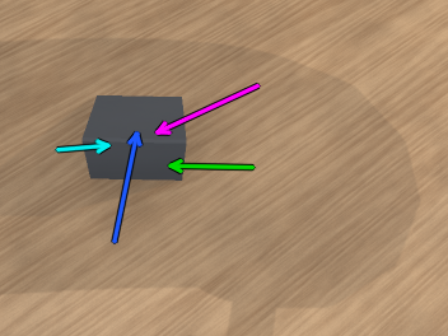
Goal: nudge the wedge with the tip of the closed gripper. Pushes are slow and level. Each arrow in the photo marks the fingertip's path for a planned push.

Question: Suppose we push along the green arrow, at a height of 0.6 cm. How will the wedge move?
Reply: It slides, and turns clockwise by about 25° (seen from above).
